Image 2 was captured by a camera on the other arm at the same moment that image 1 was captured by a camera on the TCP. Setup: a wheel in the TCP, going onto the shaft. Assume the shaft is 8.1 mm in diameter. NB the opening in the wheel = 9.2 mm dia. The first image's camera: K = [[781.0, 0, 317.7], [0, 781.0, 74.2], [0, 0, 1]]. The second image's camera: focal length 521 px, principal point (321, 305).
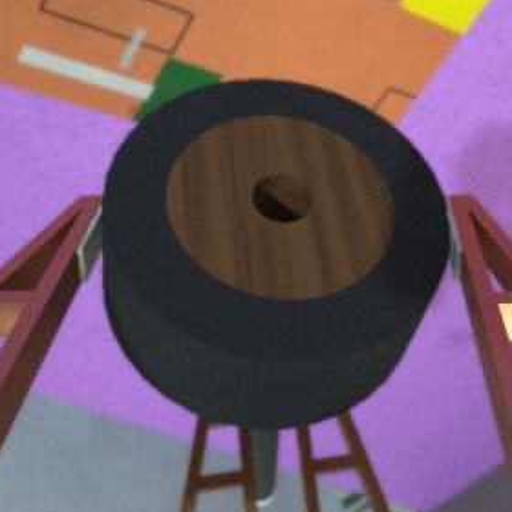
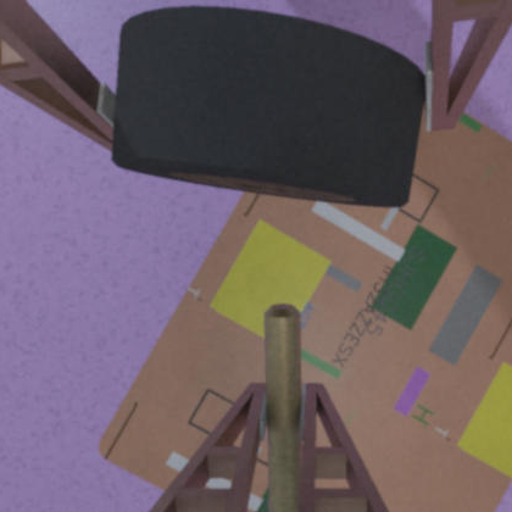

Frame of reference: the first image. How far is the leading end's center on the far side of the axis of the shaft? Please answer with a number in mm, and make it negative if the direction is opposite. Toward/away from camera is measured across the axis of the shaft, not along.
-13.0
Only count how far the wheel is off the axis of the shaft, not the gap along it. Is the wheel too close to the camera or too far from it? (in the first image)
Too close
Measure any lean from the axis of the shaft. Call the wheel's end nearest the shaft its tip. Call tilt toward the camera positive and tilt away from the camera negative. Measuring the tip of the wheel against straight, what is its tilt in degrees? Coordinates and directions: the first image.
+5.4°
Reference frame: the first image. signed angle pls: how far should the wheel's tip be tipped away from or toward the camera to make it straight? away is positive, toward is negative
+5.4°
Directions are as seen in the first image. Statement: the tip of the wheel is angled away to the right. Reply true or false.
false
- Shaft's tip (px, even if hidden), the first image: (264, 276)
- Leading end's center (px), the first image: (263, 274)
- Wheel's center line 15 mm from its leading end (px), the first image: (276, 221)
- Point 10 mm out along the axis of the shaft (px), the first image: (264, 251)
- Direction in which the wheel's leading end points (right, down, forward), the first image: [-0.18, 0.73, 0.66]
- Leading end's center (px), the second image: (264, 188)
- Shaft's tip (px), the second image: (282, 306)
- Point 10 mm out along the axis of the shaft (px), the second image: (281, 261)
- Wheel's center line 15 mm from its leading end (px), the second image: (274, 104)
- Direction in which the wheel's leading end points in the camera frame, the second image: [-0.13, 0.98, 0.15]
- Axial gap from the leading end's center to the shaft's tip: 25.3 mm
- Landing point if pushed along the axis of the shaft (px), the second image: (268, 321)
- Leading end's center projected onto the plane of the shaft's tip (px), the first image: (262, 337)
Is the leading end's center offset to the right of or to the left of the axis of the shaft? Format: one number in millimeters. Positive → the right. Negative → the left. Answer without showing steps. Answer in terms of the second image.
-2.9
